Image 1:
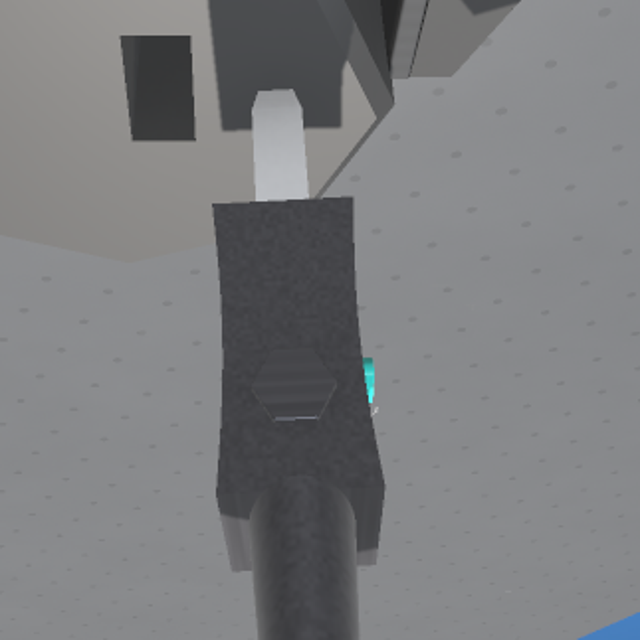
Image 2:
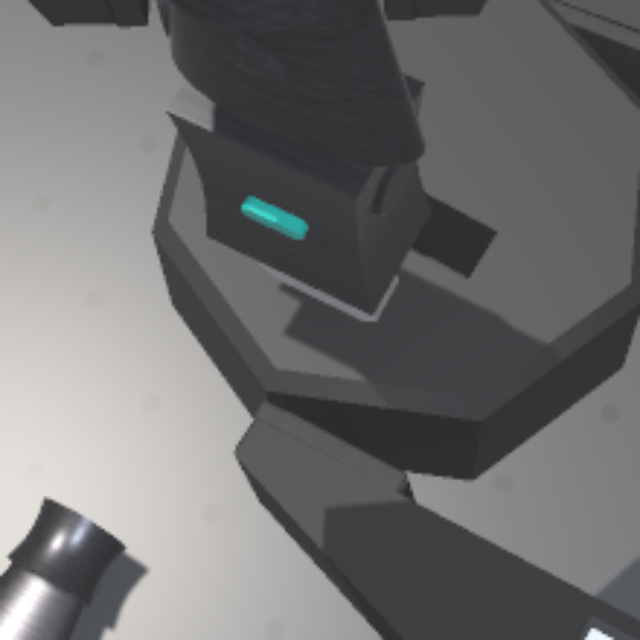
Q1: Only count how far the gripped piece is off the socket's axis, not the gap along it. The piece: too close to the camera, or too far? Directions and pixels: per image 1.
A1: Too far

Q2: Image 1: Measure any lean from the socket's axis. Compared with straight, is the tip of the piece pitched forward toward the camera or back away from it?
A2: The tip is pitched forward toward the camera.

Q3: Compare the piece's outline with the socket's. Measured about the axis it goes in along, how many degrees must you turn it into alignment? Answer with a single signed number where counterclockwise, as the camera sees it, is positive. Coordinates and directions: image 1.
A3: -3 degrees

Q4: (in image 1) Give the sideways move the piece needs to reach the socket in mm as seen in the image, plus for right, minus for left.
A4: -11 mm

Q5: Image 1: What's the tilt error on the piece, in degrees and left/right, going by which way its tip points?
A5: 2° left

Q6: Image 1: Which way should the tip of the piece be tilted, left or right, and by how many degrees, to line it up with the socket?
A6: Right, 2 degrees
